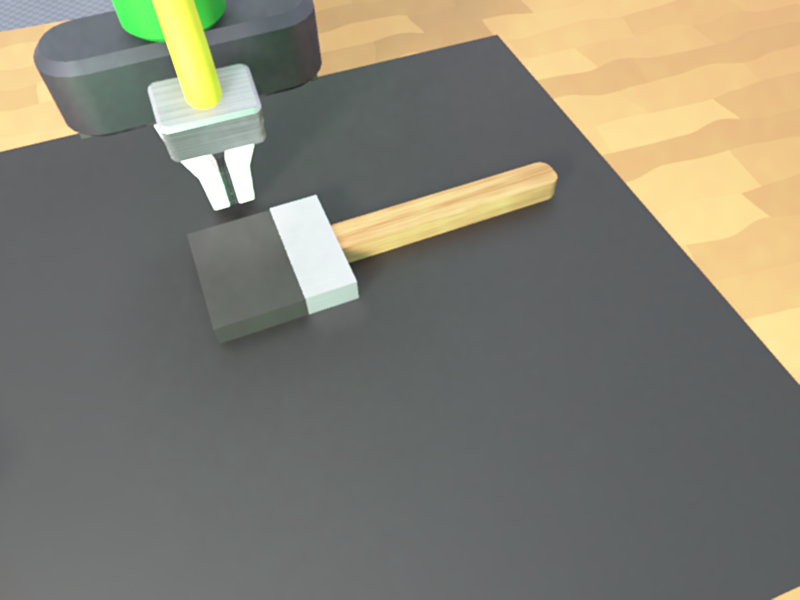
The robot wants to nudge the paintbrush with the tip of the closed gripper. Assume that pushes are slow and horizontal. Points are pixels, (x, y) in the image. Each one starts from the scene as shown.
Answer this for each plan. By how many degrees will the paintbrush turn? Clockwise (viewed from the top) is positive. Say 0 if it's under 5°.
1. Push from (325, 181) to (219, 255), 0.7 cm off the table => -10
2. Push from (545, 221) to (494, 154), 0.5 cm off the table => -20
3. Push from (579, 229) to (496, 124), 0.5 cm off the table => -27
